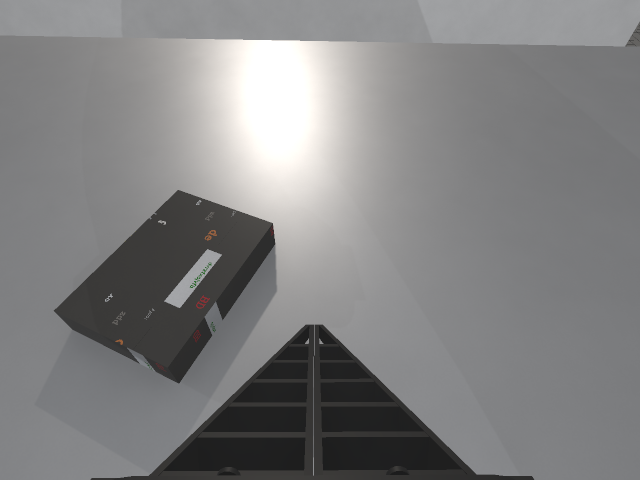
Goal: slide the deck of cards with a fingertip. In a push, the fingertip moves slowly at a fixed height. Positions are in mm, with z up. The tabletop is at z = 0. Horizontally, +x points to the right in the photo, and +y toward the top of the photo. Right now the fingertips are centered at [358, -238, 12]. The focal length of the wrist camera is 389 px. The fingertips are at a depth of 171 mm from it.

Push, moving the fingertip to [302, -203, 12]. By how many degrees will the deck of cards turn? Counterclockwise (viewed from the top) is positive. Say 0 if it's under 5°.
7

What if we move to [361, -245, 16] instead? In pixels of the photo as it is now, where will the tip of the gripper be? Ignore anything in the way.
[319, 339]
